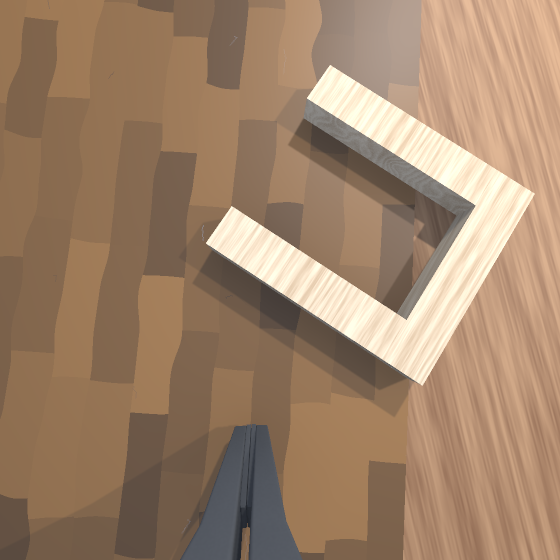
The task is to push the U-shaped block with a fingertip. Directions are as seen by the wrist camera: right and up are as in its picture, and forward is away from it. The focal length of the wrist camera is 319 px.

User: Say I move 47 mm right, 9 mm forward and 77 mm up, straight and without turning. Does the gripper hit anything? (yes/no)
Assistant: yes

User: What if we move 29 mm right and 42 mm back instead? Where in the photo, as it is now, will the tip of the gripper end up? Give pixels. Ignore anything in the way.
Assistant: (342, 506)

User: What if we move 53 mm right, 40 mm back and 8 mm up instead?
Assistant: (428, 473)
